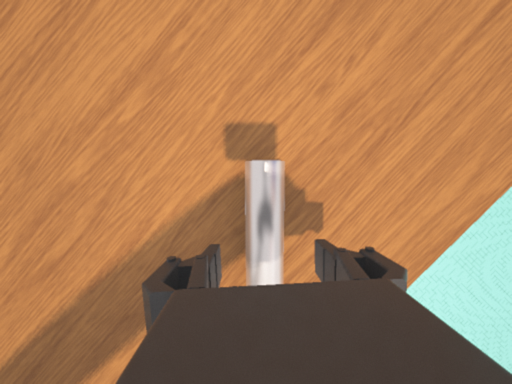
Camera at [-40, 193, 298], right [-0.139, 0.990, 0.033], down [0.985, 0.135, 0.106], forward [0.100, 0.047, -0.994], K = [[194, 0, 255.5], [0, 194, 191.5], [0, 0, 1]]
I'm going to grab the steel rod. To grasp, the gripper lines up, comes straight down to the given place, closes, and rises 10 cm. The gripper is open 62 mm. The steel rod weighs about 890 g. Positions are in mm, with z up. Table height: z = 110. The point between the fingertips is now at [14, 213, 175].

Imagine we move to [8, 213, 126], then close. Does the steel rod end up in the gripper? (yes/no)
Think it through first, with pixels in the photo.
Open fingertips: [229, 228] and [297, 225]
Their height above the table: 16 mm
Way in: clear.
The fingers overlap it by 19 mm from their tips.
Width at the pads: 34 mm
Once gripped, the pads press on it head-on.
Weight: about 890 g
Center of mass: [264, 229], 2 mm horizontally from the middle of where it's gripped
The pads can hold that.
Answer: yes
